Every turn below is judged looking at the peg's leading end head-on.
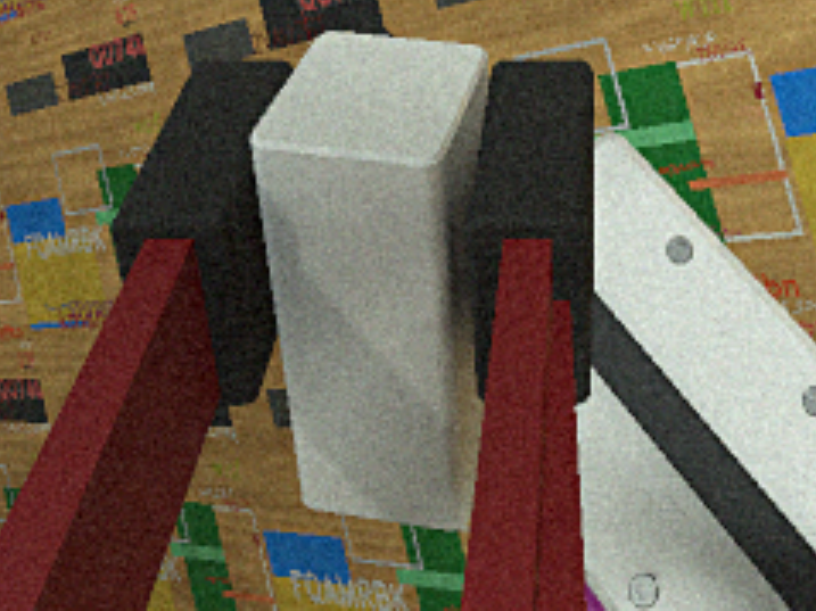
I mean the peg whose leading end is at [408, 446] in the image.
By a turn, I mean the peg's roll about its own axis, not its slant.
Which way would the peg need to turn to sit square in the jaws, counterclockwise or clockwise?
clockwise

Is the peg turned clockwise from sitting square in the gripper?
no
